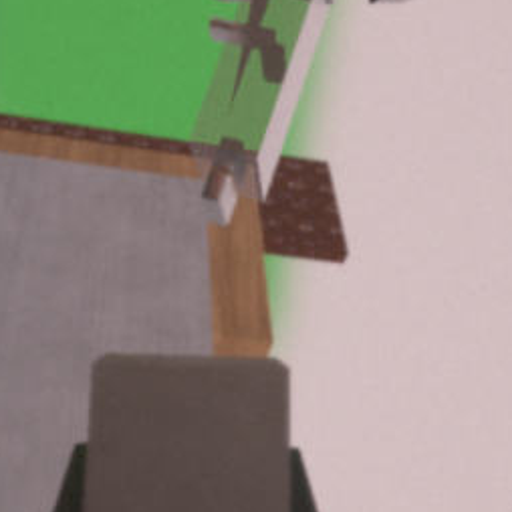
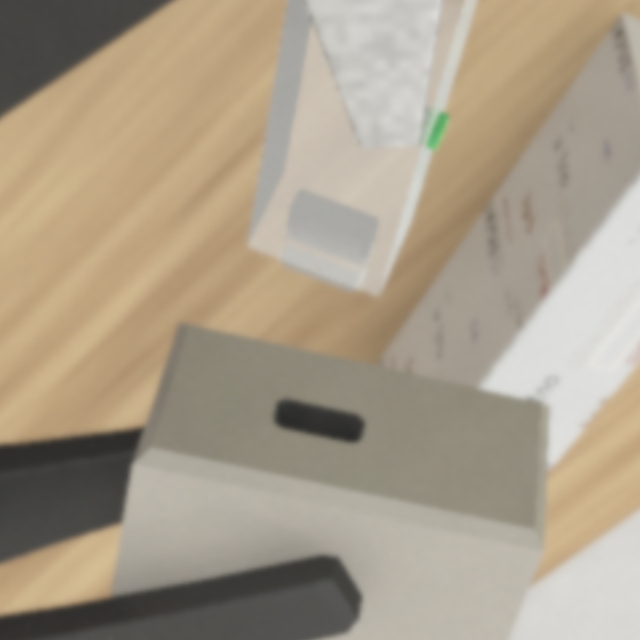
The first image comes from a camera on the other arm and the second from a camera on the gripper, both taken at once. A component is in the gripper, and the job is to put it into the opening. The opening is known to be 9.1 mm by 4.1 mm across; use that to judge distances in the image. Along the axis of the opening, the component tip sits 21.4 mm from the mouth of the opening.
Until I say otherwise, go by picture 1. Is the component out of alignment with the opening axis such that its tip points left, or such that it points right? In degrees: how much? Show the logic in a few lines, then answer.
Tip at [214, 212]
30 mm back along its center line: [281, 20]
If it were straight, that would be at [217, 10]
The difference has a component of 63.9 px right
At about 7.15 px/mm, that's 63.9 / 7.15 = 8.9 mm
Its back end leans asin(8.9 / 30) = 17° that way, so its tip points left
So: left, 17°

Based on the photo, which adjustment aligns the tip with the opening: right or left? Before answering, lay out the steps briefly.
Tip at [214, 212], opening at [196, 378]
Gap along the axis ≈ 21.4 mm
Pushed straight in, it lands at [210, 374]
Its miss has a component of 14.8 px right
Scale that way ≈ 7.91 px/mm
Offset = 14.8 / 7.91 = 1.9 mm
So: left

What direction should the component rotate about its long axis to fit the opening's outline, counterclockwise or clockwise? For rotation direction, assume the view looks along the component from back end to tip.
counterclockwise

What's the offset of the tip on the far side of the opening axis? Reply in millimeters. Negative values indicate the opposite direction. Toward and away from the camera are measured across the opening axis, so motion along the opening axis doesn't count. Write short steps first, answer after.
Picture 1: tip at [214, 212], opening at [196, 378]
Picture 2: tip at [322, 267], opening at [319, 420]
Let g be the gap along the axis, d the offset away from picture 1's camera, and s the offset to the right in picture 1
s ≈ 1.9 mm
In picture 1 it looks 21.7 mm out along the axis: 0.99 g - 0.16 d = 21.7
In picture 2 it looks -3.3 mm across the axis (right is positive): 1.0 d + 0.01 s = -3.3
Solving: g = 21.4 mm, d = -3.3 mm
So: -3.3
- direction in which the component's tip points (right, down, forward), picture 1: [-0.31, 0.92, -0.22]
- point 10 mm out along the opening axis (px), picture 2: [337, 350]
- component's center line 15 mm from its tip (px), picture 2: [344, 175]
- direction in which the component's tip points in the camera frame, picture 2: [-0.21, 0.57, 0.79]
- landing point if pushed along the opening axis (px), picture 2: [284, 426]
